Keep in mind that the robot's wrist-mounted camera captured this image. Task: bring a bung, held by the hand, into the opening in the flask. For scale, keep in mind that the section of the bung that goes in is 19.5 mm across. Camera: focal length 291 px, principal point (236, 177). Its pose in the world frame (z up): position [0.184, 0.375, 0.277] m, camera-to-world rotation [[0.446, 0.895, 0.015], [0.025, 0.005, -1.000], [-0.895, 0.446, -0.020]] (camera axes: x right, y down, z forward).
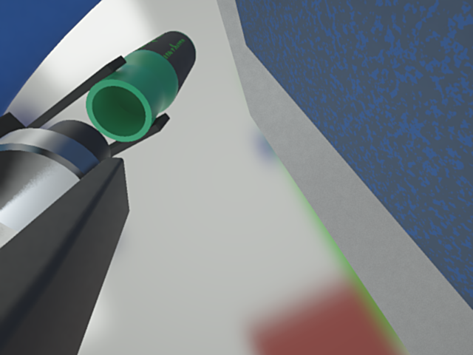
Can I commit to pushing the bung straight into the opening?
No. Shift the bung 2 mm right. Then push it straight in.
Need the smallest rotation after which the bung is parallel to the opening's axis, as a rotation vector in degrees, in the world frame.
[1, -1, 2]
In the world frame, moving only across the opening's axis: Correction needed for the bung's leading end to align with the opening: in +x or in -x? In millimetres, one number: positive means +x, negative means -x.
1
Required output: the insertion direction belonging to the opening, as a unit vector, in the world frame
[-0.47, -0.85, -0.25]
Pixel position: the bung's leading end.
(79, 147)
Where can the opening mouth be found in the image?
(119, 112)
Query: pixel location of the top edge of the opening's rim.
(113, 85)
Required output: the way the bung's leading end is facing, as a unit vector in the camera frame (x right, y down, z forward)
[-0.04, -0.56, 0.83]
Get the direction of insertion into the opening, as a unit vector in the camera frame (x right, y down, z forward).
[0.00, -0.54, 0.84]
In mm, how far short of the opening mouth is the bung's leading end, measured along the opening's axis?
30 mm
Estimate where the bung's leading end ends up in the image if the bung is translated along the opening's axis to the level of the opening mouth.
(114, 112)
